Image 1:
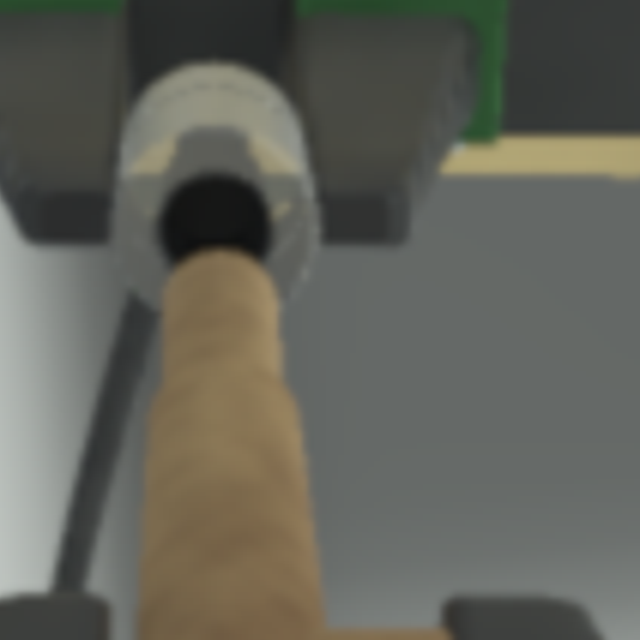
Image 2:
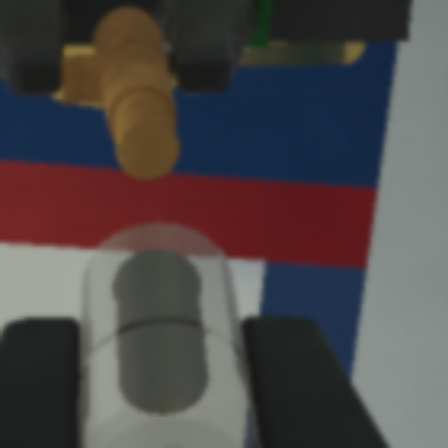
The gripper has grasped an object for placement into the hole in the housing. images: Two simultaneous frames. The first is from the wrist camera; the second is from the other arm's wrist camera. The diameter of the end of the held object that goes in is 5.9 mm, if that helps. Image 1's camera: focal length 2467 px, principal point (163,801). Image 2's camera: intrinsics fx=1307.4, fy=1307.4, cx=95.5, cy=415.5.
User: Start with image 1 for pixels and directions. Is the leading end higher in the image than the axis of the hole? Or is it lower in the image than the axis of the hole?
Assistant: higher
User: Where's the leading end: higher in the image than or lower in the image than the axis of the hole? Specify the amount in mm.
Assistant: higher, 1.3 mm
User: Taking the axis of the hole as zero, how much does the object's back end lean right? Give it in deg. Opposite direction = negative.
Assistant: 1
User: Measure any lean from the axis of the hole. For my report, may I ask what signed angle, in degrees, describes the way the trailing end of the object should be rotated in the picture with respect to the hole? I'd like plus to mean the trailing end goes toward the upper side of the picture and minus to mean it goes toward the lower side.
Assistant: +13°
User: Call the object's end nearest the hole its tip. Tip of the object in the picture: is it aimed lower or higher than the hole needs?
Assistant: higher
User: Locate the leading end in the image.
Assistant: (219,302)
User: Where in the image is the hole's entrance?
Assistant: (214,231)
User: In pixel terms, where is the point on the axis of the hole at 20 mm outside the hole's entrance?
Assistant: (217,315)
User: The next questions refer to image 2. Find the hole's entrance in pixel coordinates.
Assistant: (157,287)
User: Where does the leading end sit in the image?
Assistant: (147,149)
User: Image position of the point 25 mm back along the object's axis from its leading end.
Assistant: (137,96)
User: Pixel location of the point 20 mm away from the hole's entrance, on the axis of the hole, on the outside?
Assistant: (148,172)
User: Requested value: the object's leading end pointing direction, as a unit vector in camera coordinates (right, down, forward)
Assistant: [0.01, 0.42, -0.91]
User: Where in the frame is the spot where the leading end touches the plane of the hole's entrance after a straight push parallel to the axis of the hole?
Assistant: (156,274)
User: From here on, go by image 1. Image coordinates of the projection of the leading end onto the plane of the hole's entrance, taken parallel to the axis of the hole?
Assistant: (215,210)
